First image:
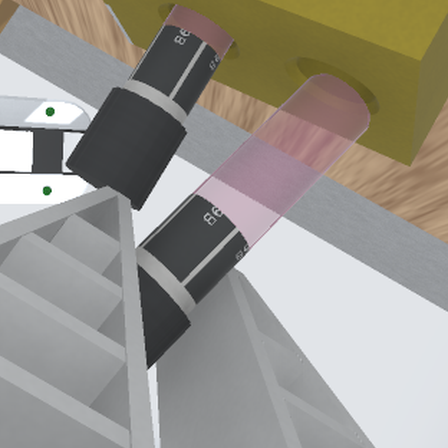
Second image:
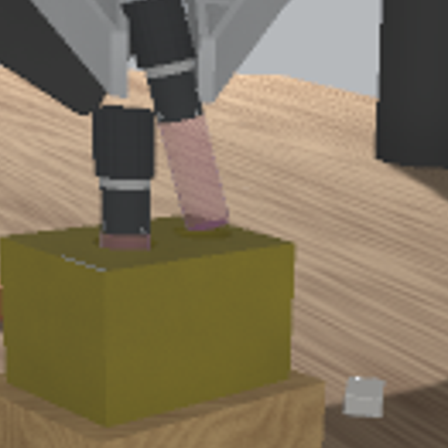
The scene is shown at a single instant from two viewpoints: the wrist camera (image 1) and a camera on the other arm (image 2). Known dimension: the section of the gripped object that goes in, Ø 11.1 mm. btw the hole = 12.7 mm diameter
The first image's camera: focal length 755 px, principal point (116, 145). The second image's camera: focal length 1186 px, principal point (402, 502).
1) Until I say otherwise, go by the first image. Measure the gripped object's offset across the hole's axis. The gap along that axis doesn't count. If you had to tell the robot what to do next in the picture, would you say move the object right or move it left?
I'd say move it left.
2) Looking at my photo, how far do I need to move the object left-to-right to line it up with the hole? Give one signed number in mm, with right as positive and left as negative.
-2.3 mm
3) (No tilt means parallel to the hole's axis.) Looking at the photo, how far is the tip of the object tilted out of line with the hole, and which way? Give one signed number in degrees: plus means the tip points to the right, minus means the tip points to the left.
14°
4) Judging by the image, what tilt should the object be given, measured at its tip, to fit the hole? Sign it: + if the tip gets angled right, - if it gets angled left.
-14°
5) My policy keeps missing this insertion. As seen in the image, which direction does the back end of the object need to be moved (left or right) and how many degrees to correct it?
Right, 14 degrees
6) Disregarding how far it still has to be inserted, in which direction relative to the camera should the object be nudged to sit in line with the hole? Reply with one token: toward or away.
away
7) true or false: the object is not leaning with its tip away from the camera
false
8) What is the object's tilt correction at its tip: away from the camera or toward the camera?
The tip needs 7° toward the camera.
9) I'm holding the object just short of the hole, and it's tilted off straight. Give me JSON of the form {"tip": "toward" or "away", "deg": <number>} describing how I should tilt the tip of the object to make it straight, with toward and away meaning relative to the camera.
{"tip": "toward", "deg": 7}
